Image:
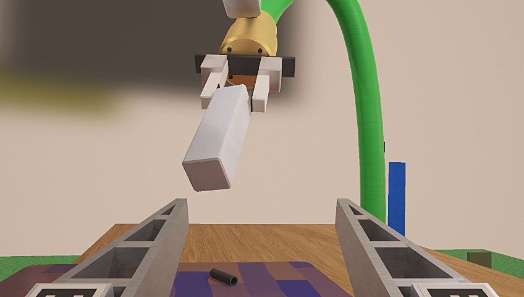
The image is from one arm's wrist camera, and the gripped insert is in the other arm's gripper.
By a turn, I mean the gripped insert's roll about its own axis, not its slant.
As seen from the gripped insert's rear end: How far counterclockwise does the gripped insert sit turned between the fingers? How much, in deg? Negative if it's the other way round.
-13.9
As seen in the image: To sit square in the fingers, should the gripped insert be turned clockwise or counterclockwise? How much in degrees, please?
13.9 degrees clockwise
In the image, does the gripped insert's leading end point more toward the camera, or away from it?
toward
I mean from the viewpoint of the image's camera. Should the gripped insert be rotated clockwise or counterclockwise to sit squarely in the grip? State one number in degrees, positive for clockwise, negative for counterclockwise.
13.9
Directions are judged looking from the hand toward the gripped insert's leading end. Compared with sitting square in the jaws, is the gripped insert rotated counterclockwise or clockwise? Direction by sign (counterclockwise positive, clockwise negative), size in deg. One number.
-13.9
